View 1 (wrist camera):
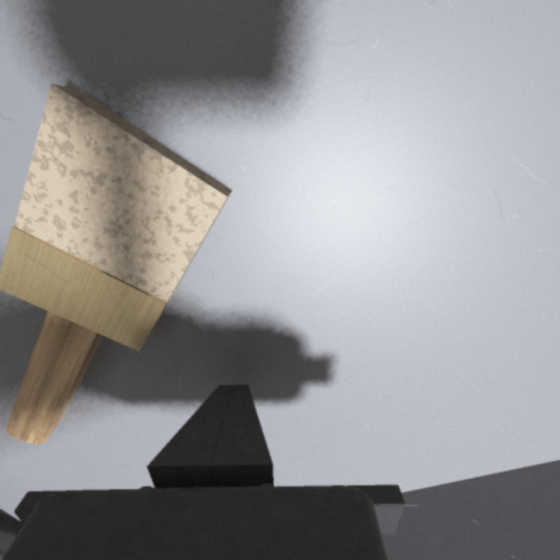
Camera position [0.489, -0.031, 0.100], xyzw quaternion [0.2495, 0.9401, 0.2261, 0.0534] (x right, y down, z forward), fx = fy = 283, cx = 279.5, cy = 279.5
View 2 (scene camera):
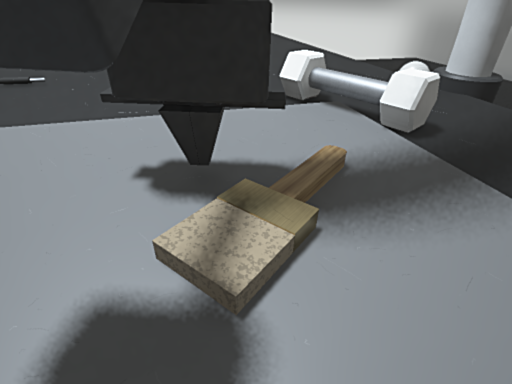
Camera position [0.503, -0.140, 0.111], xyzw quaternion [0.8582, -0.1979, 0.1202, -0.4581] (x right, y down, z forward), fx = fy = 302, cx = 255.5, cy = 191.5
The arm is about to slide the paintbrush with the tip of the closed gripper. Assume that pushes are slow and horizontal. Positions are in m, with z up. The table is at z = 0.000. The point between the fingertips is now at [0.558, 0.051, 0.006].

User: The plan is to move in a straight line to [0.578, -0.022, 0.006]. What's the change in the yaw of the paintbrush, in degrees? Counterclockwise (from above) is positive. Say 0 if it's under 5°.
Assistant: 0

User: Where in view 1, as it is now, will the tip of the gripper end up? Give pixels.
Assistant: [83, 291]
